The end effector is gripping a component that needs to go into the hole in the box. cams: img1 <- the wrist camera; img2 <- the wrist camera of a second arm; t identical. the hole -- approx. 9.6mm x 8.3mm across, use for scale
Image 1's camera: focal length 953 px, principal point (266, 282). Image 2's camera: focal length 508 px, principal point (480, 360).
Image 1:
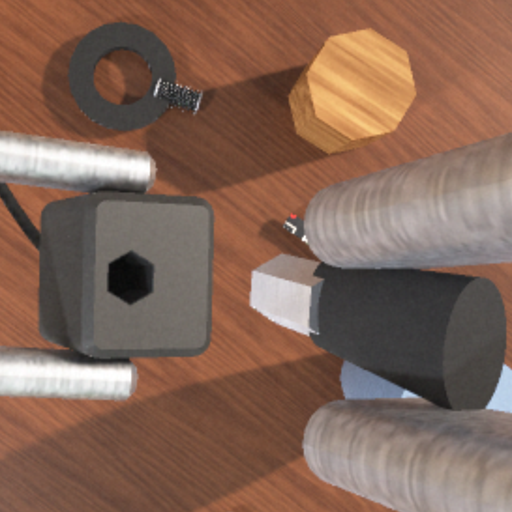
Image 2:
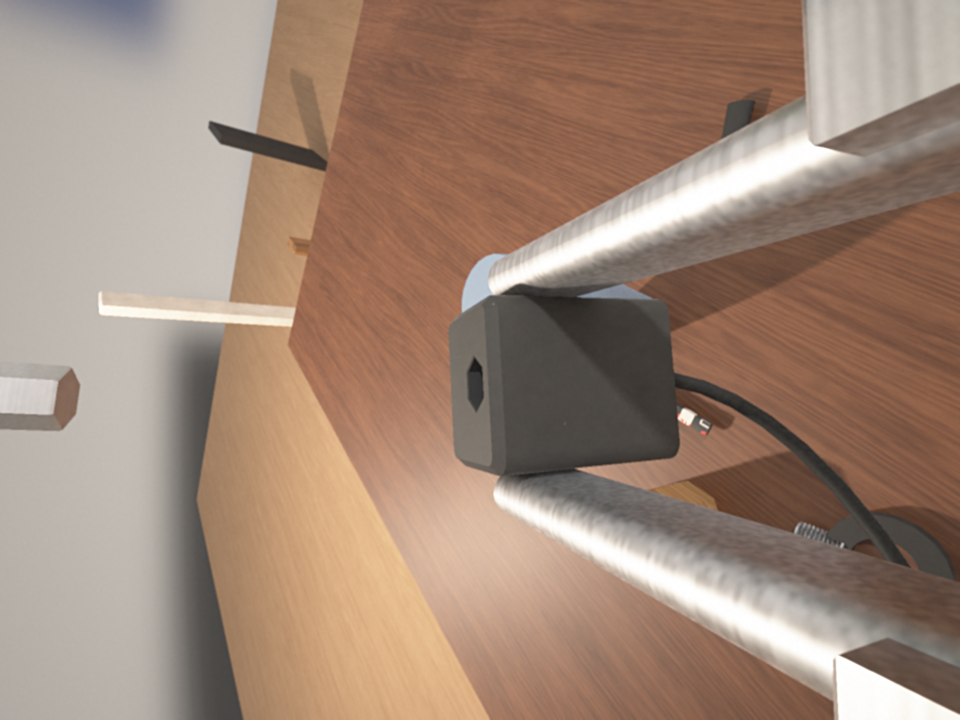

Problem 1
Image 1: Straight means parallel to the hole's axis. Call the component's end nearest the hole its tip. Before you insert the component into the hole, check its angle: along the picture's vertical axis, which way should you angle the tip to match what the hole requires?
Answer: Down
